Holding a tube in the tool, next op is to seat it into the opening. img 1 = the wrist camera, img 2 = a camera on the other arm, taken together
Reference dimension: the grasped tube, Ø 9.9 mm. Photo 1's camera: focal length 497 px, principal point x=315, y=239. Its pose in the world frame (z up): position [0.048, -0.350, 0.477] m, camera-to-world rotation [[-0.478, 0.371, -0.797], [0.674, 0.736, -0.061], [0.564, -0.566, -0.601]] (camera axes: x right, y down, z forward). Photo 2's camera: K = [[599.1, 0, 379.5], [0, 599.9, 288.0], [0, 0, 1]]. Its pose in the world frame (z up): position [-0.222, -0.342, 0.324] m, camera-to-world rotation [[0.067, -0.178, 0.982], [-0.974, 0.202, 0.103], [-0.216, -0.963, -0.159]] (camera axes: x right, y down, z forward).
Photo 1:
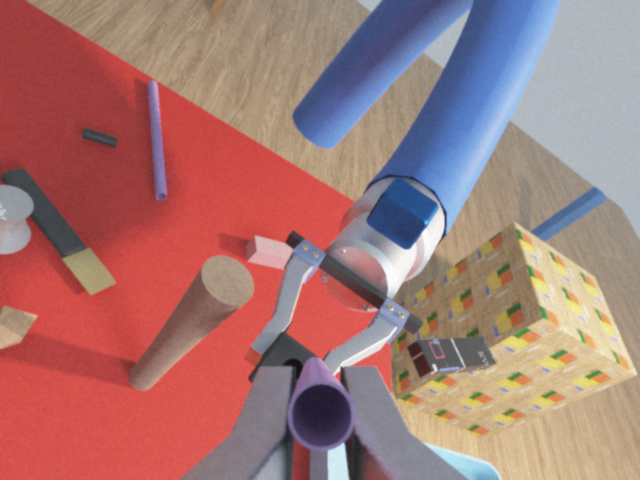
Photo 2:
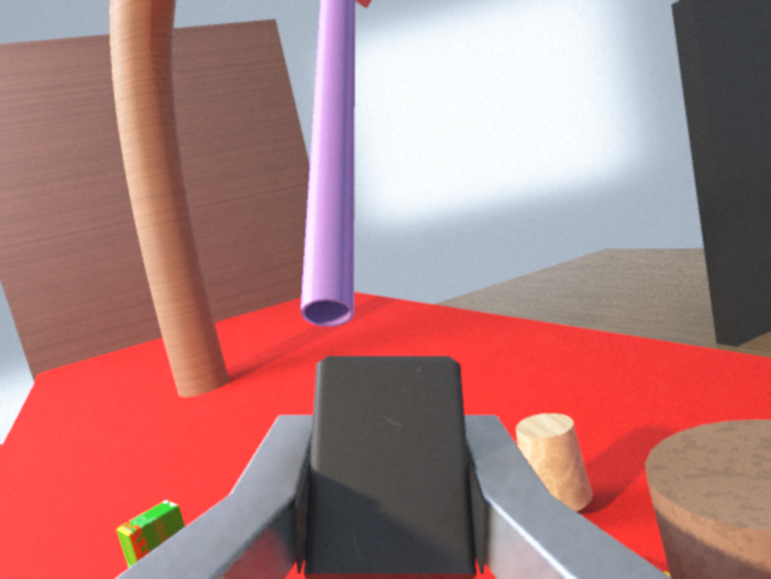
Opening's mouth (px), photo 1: x=292, y=369
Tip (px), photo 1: x=314, y=368
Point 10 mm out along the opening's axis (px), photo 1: x=291, y=369
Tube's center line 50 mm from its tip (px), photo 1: x=315, y=373
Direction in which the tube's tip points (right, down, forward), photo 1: [-0.01, 0.21, 0.98]
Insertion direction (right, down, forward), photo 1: [-0.01, 0.25, 0.97]
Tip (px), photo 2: x=327, y=313
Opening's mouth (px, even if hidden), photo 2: x=371, y=379
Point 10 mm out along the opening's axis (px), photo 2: x=371, y=332
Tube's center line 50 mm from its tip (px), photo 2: x=333, y=131
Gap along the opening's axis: 10.5 mm
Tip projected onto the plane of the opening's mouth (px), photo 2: x=324, y=364
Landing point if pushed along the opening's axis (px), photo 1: x=314, y=368
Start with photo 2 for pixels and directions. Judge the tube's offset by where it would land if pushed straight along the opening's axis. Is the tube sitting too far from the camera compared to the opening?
No
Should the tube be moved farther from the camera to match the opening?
Yes
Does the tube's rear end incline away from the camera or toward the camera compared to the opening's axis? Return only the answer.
Away
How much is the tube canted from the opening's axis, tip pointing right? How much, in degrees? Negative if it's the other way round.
+1
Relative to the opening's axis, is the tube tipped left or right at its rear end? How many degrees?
Left, 1 deg
